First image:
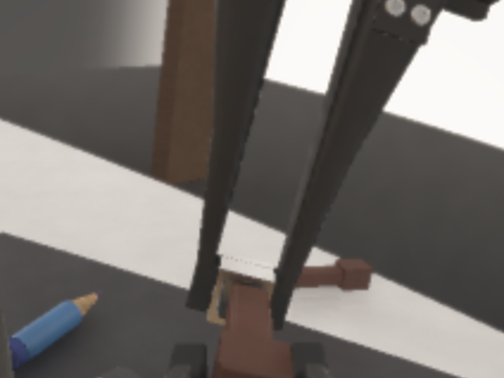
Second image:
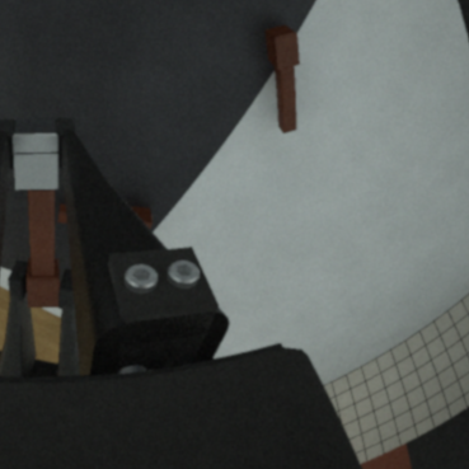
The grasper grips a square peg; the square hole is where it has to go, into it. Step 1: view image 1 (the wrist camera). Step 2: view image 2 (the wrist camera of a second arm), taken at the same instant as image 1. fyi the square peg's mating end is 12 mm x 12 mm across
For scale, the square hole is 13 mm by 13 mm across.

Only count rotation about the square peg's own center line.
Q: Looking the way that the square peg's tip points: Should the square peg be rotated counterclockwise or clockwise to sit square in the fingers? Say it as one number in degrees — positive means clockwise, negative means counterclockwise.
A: -14
